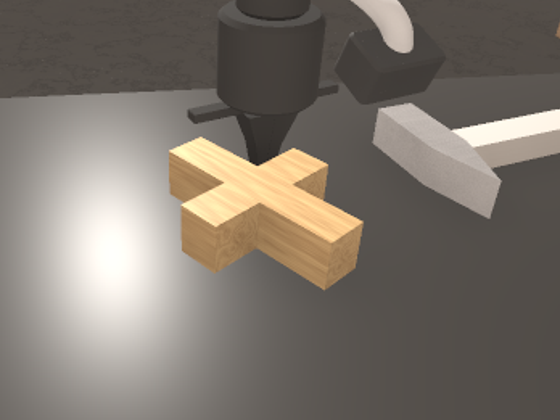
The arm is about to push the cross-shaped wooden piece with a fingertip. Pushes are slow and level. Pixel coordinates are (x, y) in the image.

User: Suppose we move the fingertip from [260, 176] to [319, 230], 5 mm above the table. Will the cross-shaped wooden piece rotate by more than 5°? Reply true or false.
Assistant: true
